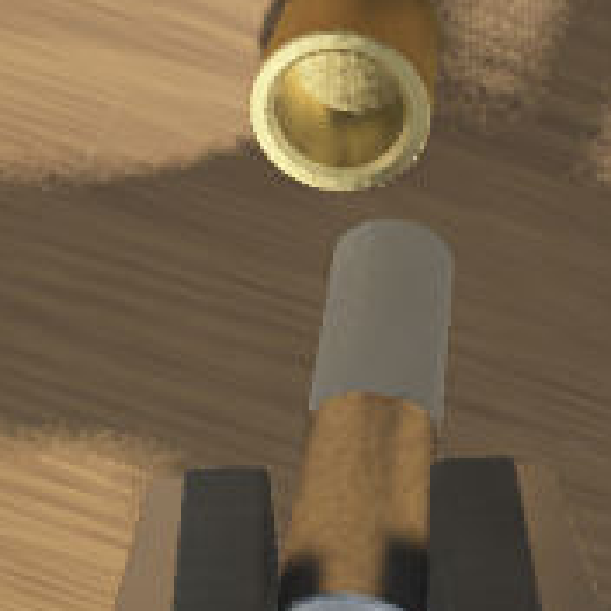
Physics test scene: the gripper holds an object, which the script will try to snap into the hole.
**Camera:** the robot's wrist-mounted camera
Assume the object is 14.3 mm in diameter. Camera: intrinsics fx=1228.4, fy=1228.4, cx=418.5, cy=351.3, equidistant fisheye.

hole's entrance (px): (338, 115)
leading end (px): (393, 260)
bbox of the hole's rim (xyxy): [273, 56, 404, 171]
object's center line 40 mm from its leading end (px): (359, 544)
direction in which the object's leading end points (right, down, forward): [0.07, -0.75, 0.65]
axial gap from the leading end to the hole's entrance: 5.8 mm
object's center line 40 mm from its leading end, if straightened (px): (355, 500)
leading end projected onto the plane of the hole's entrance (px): (398, 233)
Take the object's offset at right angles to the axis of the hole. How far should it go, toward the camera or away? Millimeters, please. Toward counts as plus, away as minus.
+14.6 mm
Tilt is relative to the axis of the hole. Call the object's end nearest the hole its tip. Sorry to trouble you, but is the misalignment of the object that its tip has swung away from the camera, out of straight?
No
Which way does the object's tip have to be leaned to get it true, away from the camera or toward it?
Away
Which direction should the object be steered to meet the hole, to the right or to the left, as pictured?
It should be steered to the left.
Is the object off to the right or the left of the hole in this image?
The right
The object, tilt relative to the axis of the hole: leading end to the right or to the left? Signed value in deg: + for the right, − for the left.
-2.0
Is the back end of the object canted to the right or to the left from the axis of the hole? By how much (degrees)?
right, 2.0°
